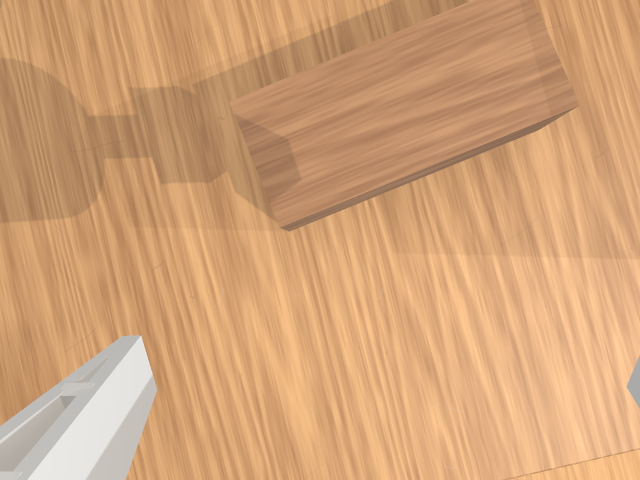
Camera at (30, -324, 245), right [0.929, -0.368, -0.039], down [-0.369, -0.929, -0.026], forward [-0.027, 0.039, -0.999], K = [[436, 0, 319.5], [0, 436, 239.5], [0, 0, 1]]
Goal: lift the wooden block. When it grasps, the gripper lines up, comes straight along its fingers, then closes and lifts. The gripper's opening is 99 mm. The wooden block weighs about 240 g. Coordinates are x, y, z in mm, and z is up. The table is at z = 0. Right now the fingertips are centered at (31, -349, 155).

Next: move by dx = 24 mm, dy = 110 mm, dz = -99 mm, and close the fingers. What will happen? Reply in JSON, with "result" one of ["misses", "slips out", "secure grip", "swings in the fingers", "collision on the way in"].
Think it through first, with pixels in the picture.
Open fingertips: (208, 52) and (433, 44)
Their height above the table: 56 mm
Way in: clear.
Between the pads: nothing. They close 13 mm short of it.
Answer: {"result": "misses"}

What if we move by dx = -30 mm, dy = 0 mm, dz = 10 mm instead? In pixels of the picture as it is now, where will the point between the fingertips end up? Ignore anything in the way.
(242, 434)

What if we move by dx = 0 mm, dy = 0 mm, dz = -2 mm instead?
(387, 359)

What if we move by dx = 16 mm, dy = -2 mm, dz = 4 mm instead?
(472, 344)

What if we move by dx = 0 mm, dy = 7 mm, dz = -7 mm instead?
(373, 325)

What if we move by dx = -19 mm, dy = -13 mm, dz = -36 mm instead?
(329, 394)

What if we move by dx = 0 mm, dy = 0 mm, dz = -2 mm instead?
(387, 358)
